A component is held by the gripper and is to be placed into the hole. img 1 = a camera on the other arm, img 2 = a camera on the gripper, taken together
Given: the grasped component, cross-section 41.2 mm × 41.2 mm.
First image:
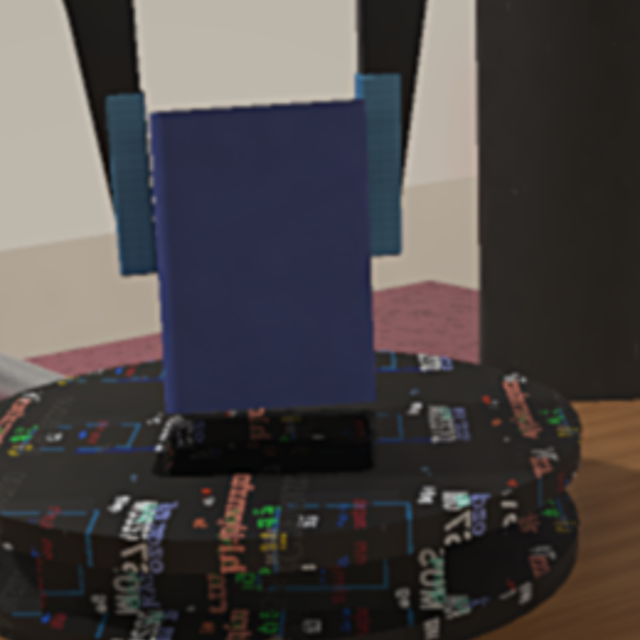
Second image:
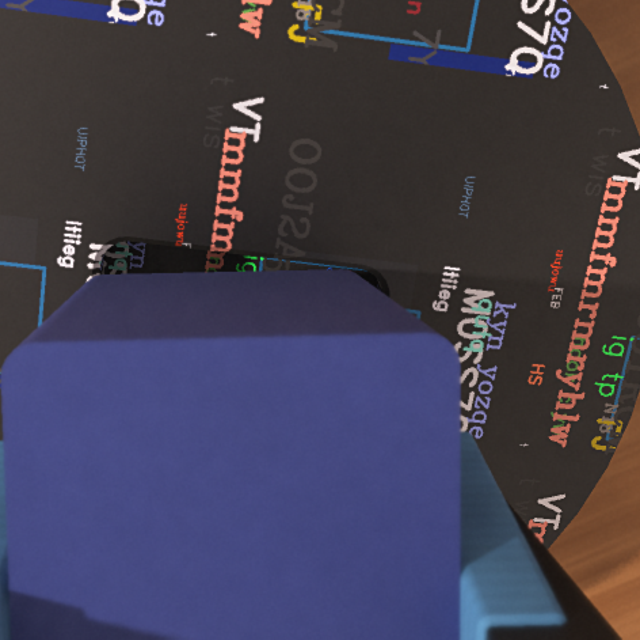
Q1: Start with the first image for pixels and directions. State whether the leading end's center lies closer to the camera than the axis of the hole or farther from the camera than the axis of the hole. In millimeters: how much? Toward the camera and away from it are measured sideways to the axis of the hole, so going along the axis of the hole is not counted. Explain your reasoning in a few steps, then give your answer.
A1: The first image: leading end at x=264, y=400, hole at x=268, y=440
The second image: leading end at x=225, y=411, hole at x=227, y=389
Let g be the gap along the axis, d the offset away from the first image's camera, and s the offset to the right in the first image
s ≈ -0.4 mm
In the first image it looks 8.5 mm out along the axis: 0.96 g + 0.3 d = 8.5
In the second image it looks 3.1 mm out along the axis: 0.4 g - 0.91 d + 0.07 s = 3.1
Solving: g = 8.7 mm, d = 0.4 mm
Final answer: Farther, 0.4 mm
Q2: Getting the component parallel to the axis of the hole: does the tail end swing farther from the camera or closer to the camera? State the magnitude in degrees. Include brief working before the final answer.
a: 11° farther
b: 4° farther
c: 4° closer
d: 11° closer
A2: If it were straight, the component would be seen about 74° from end-on
It's seen about 85° from end-on
Its tail end leans 85 - 74 = 11° farther from the camera, so its leading end points closer to the camera
Final answer: d
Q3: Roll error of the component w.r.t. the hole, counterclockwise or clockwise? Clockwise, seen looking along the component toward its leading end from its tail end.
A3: Counterclockwise
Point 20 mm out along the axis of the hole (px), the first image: x=264, y=347
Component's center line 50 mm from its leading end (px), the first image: x=252, y=153
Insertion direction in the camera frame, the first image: [0.07, 0.94, 0.35]
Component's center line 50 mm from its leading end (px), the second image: x=234, y=533
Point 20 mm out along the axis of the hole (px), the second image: x=228, y=448
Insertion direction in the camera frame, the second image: [-0.03, -0.27, 0.96]
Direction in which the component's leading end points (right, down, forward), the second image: [-0.04, -0.08, 1.00]
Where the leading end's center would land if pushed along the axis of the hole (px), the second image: x=225, y=387
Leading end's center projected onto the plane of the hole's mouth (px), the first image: x=266, y=440
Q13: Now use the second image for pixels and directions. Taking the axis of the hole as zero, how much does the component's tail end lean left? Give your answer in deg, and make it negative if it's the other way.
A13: -1
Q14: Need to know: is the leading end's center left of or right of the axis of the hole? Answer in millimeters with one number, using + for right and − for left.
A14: -0.4
